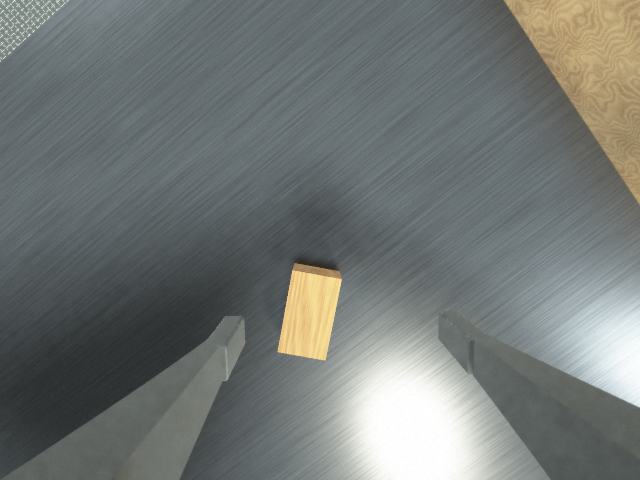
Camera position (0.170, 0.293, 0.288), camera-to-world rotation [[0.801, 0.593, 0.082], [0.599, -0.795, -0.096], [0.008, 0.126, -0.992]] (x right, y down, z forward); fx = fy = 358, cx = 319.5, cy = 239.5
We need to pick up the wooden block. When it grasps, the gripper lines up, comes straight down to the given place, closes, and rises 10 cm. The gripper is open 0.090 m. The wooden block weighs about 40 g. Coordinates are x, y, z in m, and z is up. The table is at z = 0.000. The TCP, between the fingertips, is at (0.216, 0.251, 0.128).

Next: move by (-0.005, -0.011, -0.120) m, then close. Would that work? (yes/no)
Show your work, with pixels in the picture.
Open fingertips: (261, 280) and (374, 278)
Their height above the table: 0.008 m
Way in: clear.
The fingers overlap it by 0.019 m from their tips.
Width at the pads: 0.040 m
Once gripped, the pads press on it about 5° from head-on.
Weight: about 40 g
Center of mass: (309, 310), 0.025 m horizontally from the middle of where it's gripped
The pads can hold that.
Answer: yes

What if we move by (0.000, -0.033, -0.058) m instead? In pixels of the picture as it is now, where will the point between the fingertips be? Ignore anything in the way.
(304, 334)

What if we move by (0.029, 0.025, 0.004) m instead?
(427, 324)

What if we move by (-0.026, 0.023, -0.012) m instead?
(326, 251)

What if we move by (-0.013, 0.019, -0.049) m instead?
(337, 259)
